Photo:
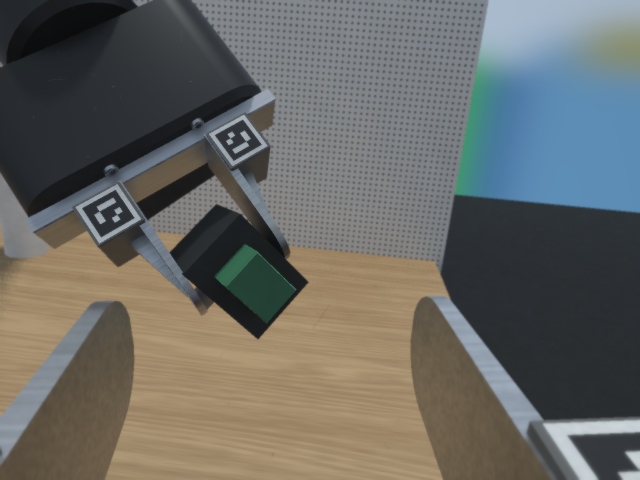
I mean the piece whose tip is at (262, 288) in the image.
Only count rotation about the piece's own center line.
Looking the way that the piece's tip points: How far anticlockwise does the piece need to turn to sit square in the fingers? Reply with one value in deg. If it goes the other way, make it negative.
15.2

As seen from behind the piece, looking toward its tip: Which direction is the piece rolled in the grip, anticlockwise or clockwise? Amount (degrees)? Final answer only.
Clockwise, 15.2°

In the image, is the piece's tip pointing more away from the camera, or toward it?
Toward

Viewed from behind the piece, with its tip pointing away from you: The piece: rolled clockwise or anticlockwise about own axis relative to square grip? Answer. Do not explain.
Clockwise

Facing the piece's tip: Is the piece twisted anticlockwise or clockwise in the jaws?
Anticlockwise
